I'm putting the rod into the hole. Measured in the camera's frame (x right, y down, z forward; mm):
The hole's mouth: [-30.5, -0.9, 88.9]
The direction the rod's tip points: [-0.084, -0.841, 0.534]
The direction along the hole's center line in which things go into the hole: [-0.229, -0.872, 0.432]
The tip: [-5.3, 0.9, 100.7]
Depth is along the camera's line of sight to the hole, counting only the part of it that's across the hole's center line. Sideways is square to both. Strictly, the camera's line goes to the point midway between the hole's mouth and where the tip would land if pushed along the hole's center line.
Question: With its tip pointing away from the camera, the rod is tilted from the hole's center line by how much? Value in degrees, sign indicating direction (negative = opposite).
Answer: 5
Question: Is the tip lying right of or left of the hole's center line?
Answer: Right
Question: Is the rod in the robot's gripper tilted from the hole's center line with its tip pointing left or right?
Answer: Right
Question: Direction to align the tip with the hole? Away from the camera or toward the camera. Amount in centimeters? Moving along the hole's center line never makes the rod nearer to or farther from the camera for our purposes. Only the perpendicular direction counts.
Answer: Toward, 0.90 cm
